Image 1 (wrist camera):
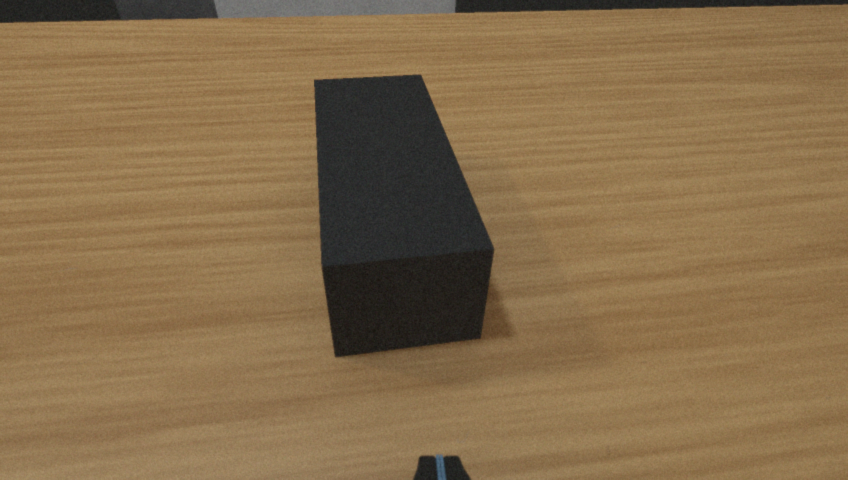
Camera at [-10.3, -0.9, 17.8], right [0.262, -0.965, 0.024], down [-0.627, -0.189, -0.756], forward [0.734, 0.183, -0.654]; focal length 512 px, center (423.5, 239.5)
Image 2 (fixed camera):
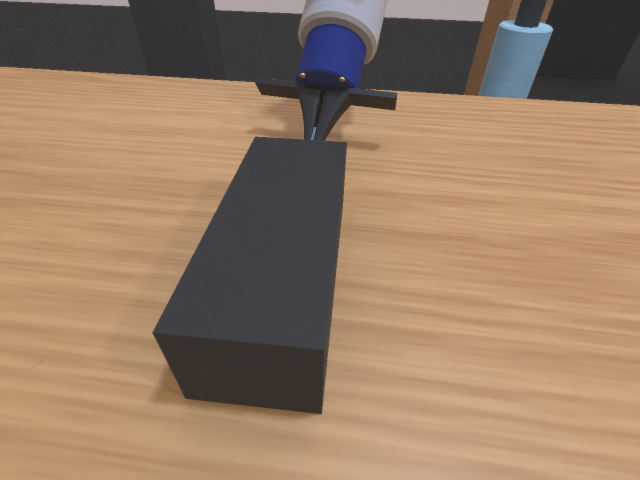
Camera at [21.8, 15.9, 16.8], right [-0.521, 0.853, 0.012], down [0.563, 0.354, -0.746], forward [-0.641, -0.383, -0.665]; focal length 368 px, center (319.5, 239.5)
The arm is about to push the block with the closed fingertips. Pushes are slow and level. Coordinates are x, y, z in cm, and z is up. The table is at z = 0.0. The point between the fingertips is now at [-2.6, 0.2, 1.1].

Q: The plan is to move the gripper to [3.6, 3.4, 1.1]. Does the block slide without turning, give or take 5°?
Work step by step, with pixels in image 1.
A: The push goes from [439, 471] to [403, 311].
In image 1, it goes mostly up.
The center of mass is at [385, 190]. Projected to the push's height, it's at [386, 214].
The push's line passes through the center of mass.
Pushing up, through the center of mass, slides it with almost no turn.
Answer: Yes

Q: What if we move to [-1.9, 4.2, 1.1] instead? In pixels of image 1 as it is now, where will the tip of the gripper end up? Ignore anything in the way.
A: [334, 420]
